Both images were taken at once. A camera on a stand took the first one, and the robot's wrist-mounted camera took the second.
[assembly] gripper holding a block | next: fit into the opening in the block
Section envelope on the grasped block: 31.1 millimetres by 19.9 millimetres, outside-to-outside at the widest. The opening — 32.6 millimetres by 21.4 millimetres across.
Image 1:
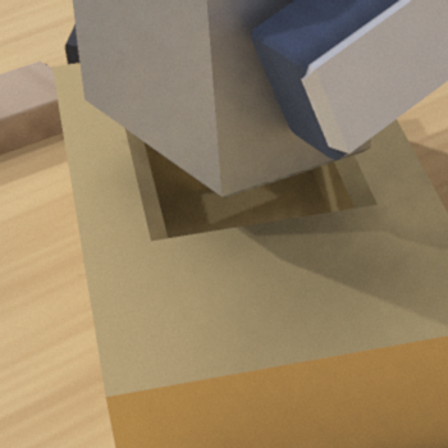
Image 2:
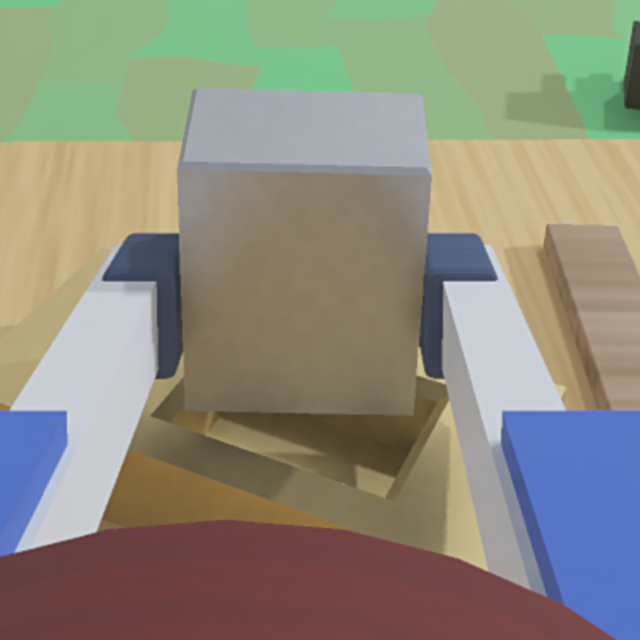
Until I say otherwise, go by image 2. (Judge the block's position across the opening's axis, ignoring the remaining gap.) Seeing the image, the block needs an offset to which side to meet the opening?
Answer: The right
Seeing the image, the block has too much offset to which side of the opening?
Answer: The left
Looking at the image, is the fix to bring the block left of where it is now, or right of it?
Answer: The fix is to bring it right.
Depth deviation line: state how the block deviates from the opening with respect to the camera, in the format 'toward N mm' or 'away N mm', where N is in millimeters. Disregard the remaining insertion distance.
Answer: away 2.2 mm
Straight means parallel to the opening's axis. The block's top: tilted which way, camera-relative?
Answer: Toward the camera.
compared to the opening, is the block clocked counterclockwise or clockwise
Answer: counterclockwise
